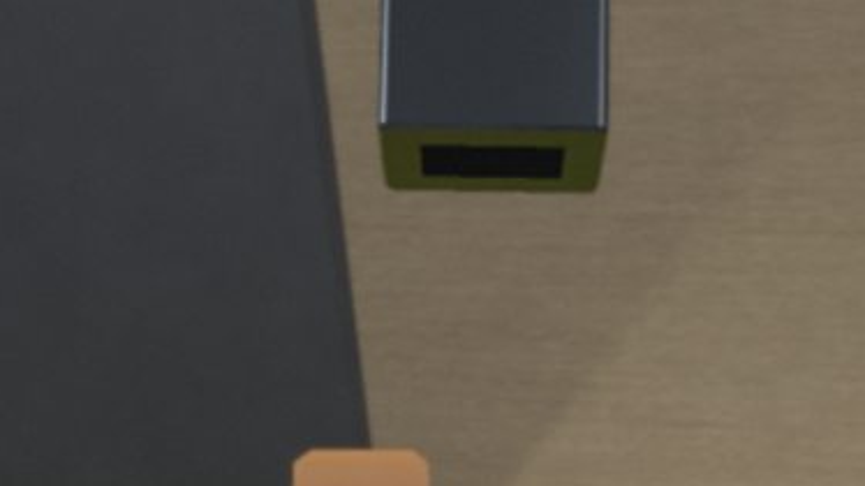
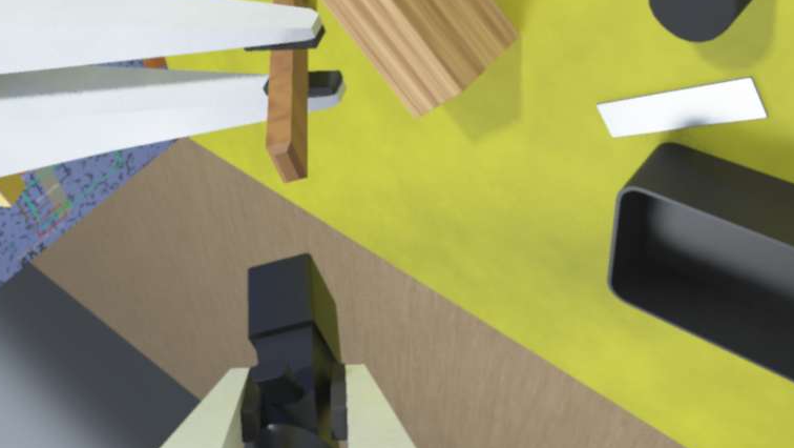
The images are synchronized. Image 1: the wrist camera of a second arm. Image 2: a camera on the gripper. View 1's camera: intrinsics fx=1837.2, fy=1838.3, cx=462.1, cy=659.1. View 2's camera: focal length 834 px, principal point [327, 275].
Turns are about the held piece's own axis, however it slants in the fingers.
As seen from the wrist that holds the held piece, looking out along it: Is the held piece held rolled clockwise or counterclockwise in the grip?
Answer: counterclockwise

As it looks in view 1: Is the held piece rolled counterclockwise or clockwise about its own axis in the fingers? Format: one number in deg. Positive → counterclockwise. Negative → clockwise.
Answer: -16

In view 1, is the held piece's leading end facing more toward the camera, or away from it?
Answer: toward

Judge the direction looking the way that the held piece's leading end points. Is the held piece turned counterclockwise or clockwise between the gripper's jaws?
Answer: counterclockwise
